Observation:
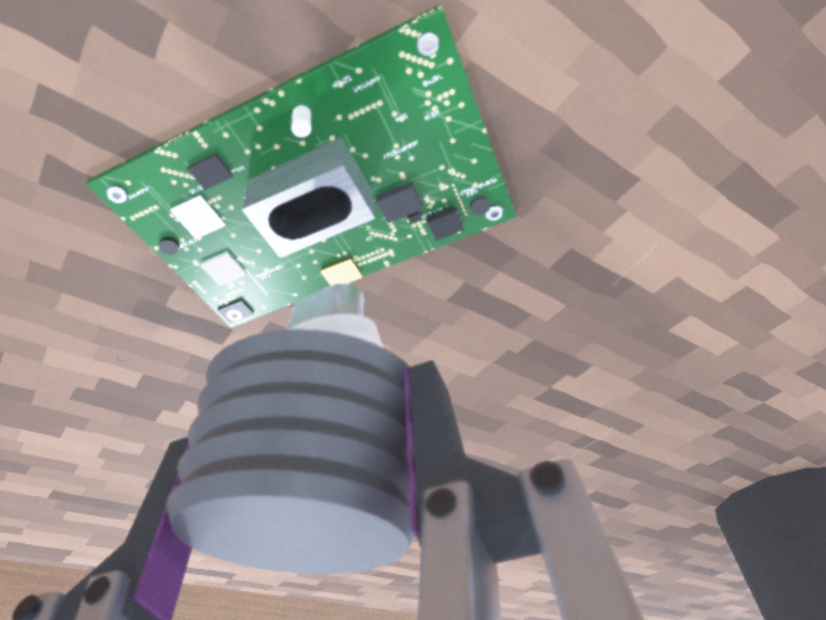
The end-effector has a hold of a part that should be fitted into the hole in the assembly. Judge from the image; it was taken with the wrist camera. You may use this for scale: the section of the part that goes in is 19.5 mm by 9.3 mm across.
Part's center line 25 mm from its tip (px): [313, 392]

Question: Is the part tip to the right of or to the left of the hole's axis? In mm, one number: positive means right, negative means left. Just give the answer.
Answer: 4.5

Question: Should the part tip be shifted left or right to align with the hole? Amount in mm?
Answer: Left, 4.5 mm
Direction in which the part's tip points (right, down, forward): [0.06, -0.76, 0.64]

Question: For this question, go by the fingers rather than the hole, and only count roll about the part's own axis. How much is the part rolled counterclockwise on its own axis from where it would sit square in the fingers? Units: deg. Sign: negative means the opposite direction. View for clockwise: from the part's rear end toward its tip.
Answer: 14

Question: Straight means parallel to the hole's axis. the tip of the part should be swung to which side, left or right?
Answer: left

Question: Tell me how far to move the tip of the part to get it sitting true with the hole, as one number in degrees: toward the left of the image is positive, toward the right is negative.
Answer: 7°

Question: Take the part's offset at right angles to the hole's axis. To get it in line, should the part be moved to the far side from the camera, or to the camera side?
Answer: To the camera side, 11.7 mm.
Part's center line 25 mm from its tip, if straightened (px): [329, 387]
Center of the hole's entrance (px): [309, 214]
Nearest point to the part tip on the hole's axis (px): [308, 266]

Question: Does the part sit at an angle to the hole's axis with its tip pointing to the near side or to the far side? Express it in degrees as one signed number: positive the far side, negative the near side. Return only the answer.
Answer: -5

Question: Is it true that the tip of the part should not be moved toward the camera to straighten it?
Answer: Yes
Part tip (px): [328, 302]
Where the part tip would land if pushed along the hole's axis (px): [327, 250]

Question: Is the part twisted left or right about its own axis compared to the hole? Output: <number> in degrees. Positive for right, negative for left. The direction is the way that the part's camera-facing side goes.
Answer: -12
